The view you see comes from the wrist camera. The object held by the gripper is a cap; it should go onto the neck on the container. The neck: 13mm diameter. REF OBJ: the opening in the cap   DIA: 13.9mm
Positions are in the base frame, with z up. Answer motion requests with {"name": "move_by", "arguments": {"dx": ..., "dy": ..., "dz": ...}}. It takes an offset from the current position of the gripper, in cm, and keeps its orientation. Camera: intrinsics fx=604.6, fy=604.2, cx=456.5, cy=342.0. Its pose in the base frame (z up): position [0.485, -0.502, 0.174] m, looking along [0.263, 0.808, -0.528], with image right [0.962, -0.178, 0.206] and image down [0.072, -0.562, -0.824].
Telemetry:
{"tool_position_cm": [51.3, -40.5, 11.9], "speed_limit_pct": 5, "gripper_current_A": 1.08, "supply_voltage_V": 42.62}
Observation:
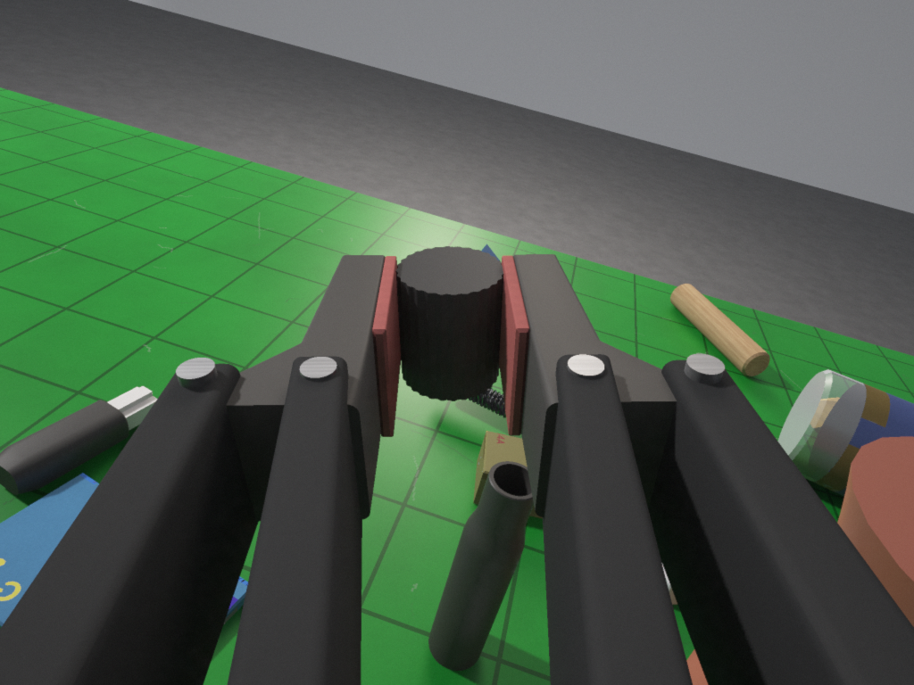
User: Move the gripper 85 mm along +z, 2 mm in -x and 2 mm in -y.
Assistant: {"name": "move_by", "arguments": {"dx": -0.2, "dy": -0.2, "dz": 8.5}}
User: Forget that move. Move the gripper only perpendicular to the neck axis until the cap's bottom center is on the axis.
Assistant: {"name": "move_by", "arguments": {"dx": 2.4, "dy": 0.3, "dz": 0.0}}
